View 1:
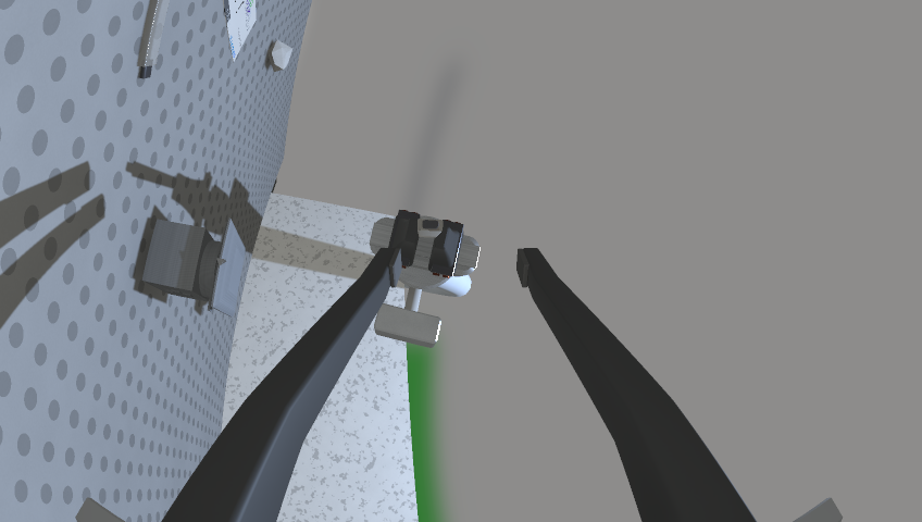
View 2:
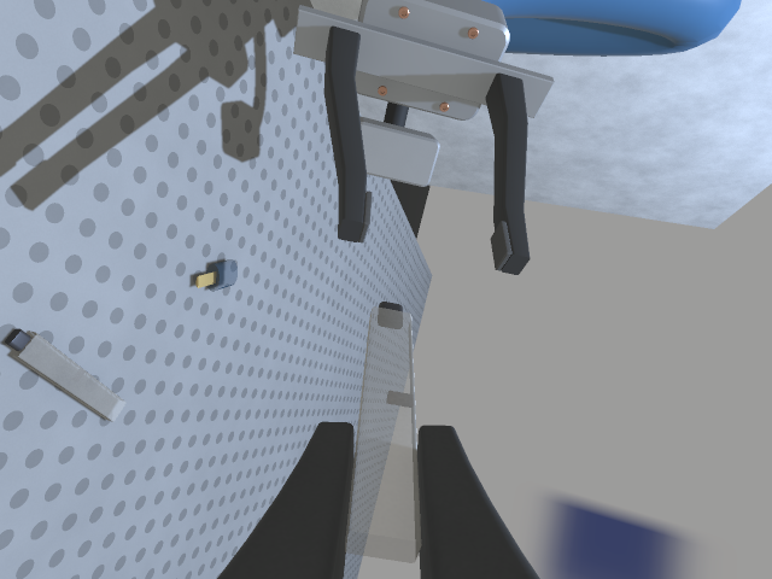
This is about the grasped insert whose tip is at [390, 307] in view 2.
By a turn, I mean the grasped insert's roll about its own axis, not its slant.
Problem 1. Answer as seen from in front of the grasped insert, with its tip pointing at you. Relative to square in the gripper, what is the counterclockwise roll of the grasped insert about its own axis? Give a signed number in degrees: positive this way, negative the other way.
+10
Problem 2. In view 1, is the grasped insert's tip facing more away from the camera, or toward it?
Toward
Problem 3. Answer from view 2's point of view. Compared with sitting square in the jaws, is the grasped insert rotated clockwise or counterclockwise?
Clockwise
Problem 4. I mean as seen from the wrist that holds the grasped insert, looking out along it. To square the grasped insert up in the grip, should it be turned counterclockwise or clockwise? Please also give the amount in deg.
Counterclockwise, 10°
